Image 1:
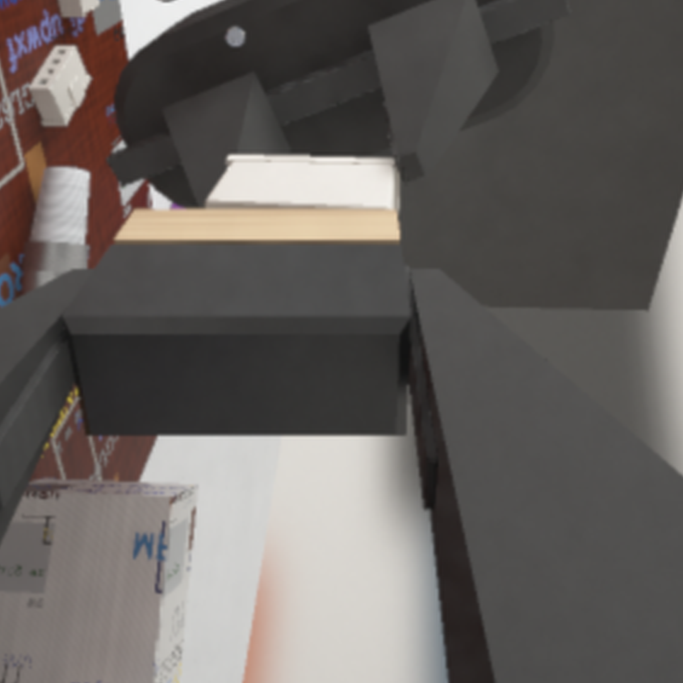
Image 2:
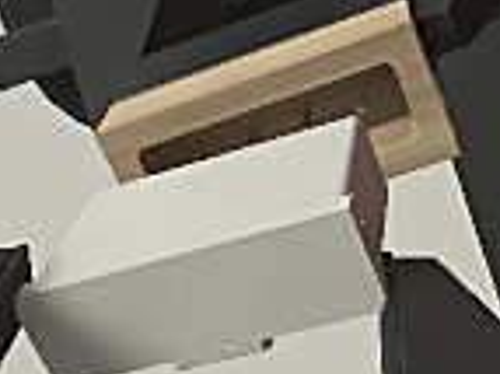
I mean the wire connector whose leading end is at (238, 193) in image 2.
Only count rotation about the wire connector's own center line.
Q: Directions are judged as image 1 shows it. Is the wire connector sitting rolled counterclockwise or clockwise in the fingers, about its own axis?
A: clockwise

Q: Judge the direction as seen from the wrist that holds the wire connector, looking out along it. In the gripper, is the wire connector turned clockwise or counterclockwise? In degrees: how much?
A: counterclockwise, 21°

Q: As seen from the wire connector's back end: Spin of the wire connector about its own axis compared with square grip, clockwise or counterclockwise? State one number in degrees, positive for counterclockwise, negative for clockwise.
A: 21

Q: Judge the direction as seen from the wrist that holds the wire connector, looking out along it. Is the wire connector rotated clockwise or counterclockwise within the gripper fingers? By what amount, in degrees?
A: counterclockwise, 21°
